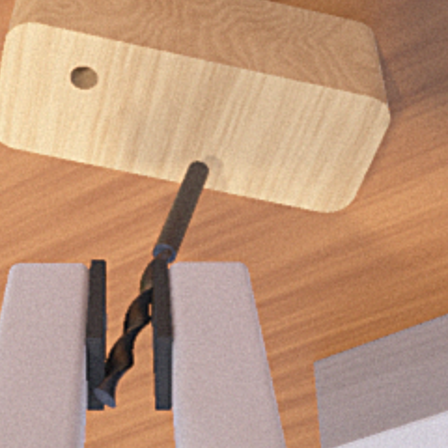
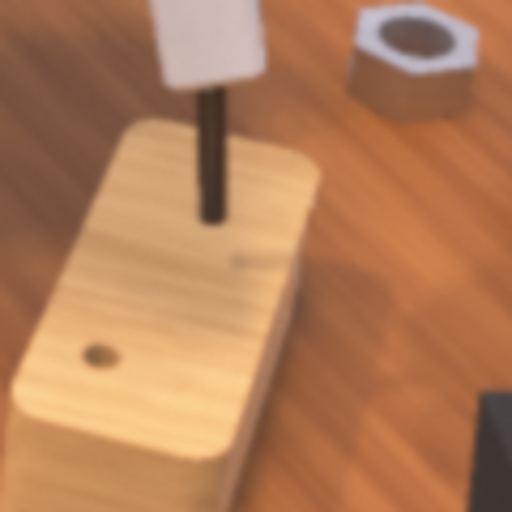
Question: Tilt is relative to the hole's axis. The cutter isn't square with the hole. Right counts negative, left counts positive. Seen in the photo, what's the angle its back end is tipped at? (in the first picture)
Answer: 12°

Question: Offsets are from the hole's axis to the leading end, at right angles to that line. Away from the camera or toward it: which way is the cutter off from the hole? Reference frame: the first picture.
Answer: away

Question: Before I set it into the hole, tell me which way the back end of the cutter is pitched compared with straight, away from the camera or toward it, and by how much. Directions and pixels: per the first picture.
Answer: Toward the camera by 8°

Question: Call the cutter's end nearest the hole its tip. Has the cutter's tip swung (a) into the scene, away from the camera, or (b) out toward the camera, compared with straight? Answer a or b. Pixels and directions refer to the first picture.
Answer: a

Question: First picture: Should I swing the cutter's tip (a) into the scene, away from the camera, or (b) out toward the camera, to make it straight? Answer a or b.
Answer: b

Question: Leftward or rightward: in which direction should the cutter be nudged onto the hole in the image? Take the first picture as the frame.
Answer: Leftward

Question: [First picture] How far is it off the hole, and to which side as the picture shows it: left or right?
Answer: 22 mm to the right
